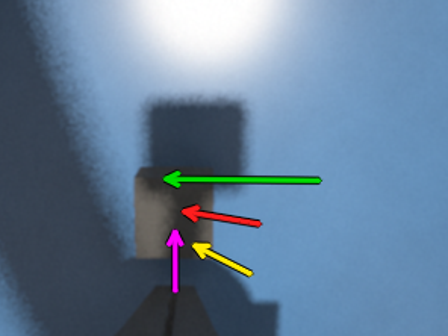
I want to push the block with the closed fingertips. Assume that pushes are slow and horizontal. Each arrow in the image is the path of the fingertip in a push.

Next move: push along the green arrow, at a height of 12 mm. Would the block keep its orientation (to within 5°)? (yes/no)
no
